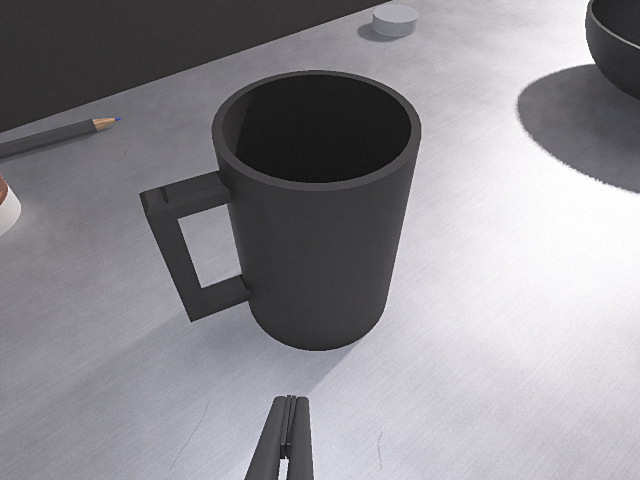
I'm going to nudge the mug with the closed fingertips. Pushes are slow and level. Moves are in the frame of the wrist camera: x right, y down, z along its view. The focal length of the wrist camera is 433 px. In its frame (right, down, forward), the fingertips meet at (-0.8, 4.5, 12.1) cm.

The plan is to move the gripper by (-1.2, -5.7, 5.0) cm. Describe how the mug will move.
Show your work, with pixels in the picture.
The push goes from (291, 401) to (268, 209).
In the picture, it goes mostly up.
The center of mass is at (303, 234). Projected to the push's height, it's at (302, 200).
The push's line passes left of the center of mass.
Pushing up, left of the center of mass, turns it clockwise.
Answer: It slides, and turns clockwise by about 15° (seen from above).

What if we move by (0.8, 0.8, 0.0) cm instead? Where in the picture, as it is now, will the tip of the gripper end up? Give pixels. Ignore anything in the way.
(318, 430)

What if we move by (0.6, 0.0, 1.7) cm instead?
(314, 381)
